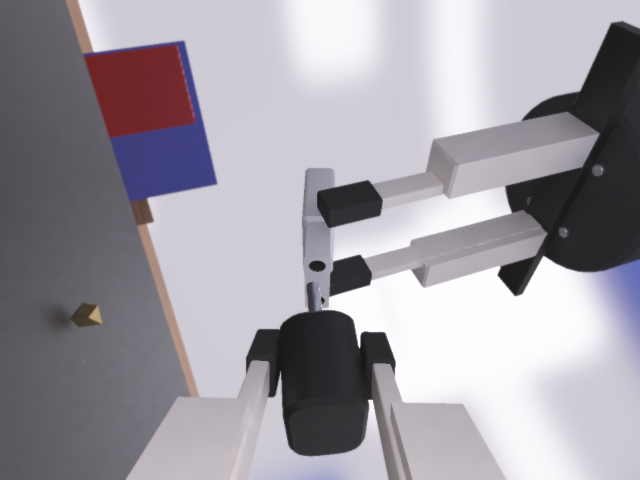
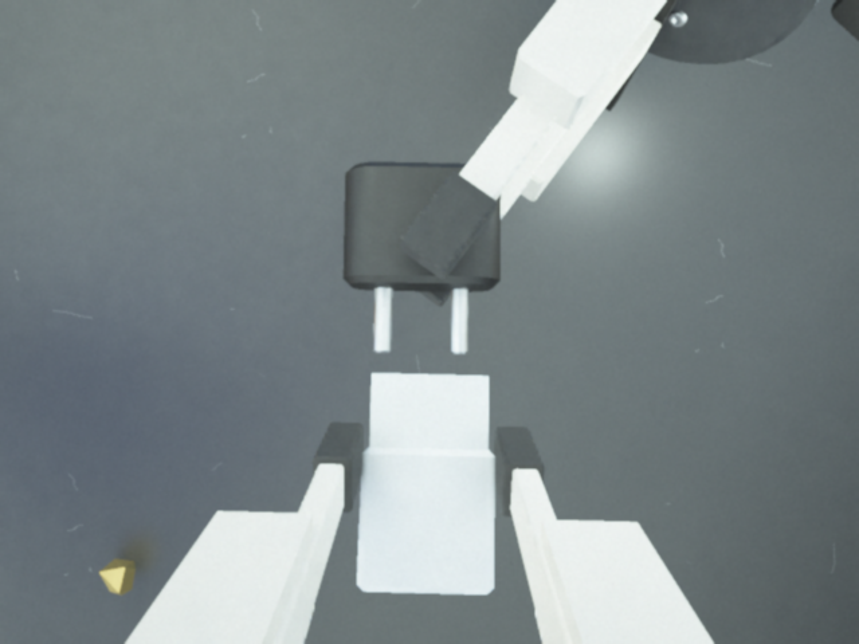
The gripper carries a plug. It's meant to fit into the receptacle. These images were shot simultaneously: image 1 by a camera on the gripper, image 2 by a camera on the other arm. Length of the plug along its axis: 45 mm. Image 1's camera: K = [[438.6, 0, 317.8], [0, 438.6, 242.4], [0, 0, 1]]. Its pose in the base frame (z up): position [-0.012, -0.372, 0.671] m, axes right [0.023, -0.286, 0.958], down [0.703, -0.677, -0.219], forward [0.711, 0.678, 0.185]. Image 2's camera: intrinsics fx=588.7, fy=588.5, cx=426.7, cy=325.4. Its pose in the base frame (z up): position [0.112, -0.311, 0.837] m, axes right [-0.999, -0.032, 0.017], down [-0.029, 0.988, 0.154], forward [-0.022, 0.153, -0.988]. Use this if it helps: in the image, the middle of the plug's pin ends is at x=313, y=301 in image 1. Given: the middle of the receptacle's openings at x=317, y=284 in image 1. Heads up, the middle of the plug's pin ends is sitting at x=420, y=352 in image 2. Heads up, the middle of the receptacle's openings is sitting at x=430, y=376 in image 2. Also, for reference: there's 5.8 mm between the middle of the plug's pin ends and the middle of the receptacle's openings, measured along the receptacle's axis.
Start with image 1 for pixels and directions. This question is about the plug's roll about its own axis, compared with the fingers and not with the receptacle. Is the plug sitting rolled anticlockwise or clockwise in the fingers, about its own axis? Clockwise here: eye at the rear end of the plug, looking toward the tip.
Anticlockwise
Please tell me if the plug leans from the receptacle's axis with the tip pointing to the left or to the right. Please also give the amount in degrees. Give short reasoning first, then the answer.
Tip at x=313, y=301
30 mm back along its center line: x=321, y=382
If it were straight, that would be at x=310, y=382
The difference has a component of 11.6 px to the right
At about 3.34 px/mm, that's 11.6 / 3.34 = 3.5 mm
Its rear end leans asin(3.5 / 30) = 7° that way, so its tip points to the left
=> 7° left
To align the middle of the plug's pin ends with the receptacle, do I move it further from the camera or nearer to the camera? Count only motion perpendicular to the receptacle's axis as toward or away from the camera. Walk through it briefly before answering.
Image 1: tip at x=313, y=301, receptacle at x=317, y=284
Image 2: tip at x=420, y=352, receptacle at x=430, y=376
Let g be the gap along the axis, d the offset away from image 1's camera, and s the offset to the right in image 1
s ≈ -1.1 mm
In image 1 it looks 6.1 mm out along the axis: 0.77 g + 0.63 d = 6.1
In image 2 it looks -2.5 mm across the axis (right is positive): -1.0 d - 0.02 s = -2.5
Solving: g = 5.9 mm, d = 2.5 mm
=> Nearer
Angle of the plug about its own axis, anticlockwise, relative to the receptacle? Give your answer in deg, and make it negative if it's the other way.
2
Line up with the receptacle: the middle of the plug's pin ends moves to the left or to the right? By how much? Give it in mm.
1.1 mm right
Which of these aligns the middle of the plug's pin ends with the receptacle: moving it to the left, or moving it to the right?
Right
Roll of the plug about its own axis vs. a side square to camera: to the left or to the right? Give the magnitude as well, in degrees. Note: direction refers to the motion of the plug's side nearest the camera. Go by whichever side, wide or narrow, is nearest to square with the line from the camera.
2° right
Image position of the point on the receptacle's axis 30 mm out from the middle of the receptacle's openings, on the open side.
x=314, y=360
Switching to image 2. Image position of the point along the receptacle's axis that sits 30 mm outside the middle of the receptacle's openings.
x=433, y=257
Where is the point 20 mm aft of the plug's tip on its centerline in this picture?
x=421, y=272
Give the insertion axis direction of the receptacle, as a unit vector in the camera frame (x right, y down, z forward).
[-0.02, 0.99, -0.16]
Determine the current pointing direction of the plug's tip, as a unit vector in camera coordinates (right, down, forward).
[-0.01, 1.00, -0.04]
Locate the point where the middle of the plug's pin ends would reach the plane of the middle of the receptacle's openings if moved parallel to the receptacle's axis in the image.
x=420, y=376
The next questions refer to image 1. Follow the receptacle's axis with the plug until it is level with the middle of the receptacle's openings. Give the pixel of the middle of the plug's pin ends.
x=313, y=288
